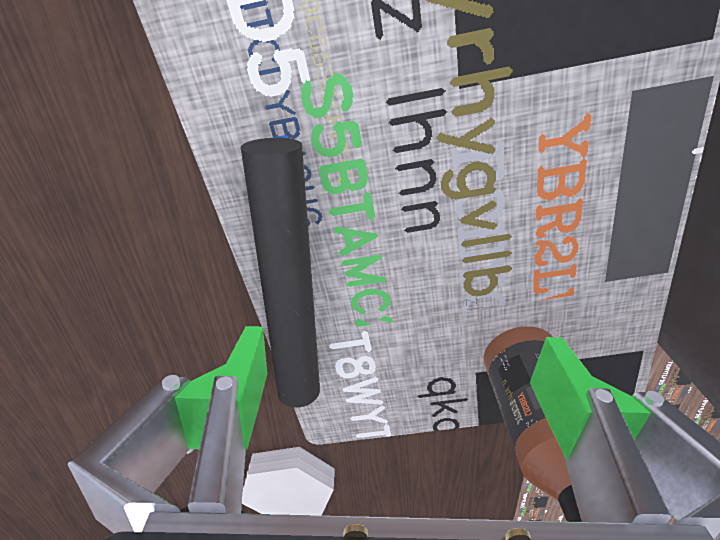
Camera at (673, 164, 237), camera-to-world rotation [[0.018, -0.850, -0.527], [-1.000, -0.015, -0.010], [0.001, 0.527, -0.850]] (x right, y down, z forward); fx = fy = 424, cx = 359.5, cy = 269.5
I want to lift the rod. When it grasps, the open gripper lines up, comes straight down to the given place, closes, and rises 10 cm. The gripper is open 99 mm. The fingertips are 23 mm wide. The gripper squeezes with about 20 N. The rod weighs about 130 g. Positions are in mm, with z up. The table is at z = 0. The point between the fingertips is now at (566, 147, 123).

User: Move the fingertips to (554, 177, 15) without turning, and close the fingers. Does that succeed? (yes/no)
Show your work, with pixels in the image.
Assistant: Open fingertips: (250, 239) and (417, 246)
Their height above the table: 15 mm
Way in: clear.
The fingers overlap it by 17 mm from their tips.
Width at the pads: 31 mm
Once gripped, the pads press on it head-on.
Weight: about 130 g
Center of mass: (287, 290), 35 mm horizontally from the middle of where it's gripped
The pads can hold that.
Answer: yes
